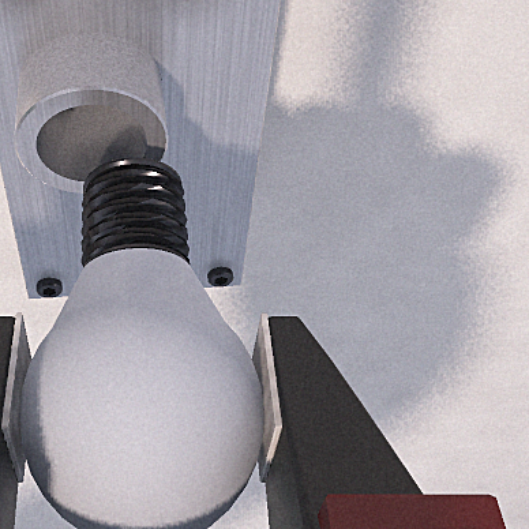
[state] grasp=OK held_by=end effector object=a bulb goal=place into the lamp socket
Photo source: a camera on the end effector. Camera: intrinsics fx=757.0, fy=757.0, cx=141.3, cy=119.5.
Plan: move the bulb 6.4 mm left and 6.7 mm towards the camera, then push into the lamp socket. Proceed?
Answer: No. Swing the bulb's rear end 5.6° towards the camera, pivoting on its leading end. Then make that move, and guide it straight in.
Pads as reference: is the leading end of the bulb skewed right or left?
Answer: left
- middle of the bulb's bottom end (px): (132, 185)
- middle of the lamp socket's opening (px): (91, 145)
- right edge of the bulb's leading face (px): (178, 183)
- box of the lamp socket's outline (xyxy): [36, 104, 146, 181]
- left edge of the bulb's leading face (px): (86, 186)
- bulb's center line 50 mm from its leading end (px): (146, 517)
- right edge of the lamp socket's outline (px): (147, 142)
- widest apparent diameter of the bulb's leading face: 92 px
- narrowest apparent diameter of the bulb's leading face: 53 px
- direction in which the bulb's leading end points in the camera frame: [-0.04, -0.76, 0.64]
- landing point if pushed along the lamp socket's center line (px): (131, 171)
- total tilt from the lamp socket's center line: 5.8°
